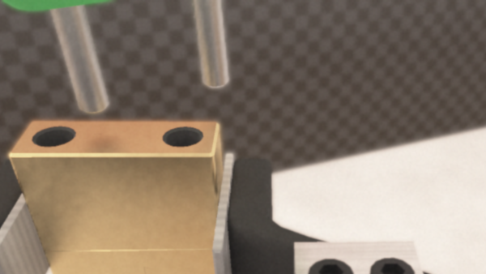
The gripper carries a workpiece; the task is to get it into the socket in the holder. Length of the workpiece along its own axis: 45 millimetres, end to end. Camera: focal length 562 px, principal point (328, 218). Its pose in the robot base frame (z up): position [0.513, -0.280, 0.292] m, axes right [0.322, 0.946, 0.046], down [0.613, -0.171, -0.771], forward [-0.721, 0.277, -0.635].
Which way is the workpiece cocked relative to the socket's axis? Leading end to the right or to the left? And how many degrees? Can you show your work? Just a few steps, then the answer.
Leading end at (157, 95)
10 mm back along its center line: (146, 32)
If it were straight, that would be at (147, 31)
The difference has a component of 1.9 px to the left
At about 7.14 px/mm, that's 1.9 / 7.14 = 0.3 mm
Its back end leans asin(0.3 / 10) = 2° that way, so its leading end points to the right
Answer: 2° right
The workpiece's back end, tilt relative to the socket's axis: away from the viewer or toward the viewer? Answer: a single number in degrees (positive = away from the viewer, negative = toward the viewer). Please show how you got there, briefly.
If it were straight, the workpiece would be seen about 64° from end-on
It's seen about 62° from end-on
Its back end leans 64 - 62 = 2° toward the viewer, so its leading end points away from the viewer
Answer: -2
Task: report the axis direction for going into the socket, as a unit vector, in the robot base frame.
[0.01, 0.00, -1.00]
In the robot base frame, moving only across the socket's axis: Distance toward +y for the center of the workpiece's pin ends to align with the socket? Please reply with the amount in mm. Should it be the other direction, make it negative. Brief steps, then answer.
Move to the right ≈ -6.7 mm, along [-0.01, 1.00, 0.00]
Move away from the viewer ≈ -4.6 mm, along [-1.00, -0.01, -0.01]
y: -6.7 × 1.0 + -4.6 × -0.01 = -6.7 mm
Answer: -6.7
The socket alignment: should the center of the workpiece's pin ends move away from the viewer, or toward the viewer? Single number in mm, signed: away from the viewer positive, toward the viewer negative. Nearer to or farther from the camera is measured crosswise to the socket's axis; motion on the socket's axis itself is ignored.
-4.6
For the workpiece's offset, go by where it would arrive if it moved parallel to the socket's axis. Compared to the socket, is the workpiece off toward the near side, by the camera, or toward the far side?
Toward the far side, 4.6 mm.
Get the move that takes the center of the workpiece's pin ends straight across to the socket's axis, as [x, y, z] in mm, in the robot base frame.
[4.7, -6.7, 0.1]
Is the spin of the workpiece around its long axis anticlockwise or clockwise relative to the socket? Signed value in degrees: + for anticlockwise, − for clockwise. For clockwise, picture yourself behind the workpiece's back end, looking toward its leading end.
+24
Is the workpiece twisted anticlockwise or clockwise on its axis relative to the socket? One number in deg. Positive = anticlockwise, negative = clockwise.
+24
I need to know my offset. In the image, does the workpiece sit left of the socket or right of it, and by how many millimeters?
Right of it, 6.7 mm
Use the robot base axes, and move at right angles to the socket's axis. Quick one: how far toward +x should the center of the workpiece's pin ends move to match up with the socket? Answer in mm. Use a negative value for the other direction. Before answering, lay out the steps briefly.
Move to the right ≈ -6.7 mm, along [-0.01, 1.00, 0.00]
Move away from the viewer ≈ -4.6 mm, along [-1.00, -0.01, -0.01]
x: -6.7 × -0.01 + -4.6 × -1.0 = 4.7 mm
Answer: +4.7
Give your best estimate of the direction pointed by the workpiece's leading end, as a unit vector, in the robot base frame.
[-0.02, 0.02, -1.00]
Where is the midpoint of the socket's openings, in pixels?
(119, 136)
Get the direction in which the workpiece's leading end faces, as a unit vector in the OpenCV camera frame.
[-0.03, 0.76, 0.65]
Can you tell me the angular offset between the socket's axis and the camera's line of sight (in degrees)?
61
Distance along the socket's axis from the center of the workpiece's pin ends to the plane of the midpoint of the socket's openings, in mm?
3.8 mm
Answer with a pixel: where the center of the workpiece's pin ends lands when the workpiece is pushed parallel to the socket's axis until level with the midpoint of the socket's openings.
(161, 116)
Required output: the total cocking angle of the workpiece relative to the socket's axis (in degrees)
2
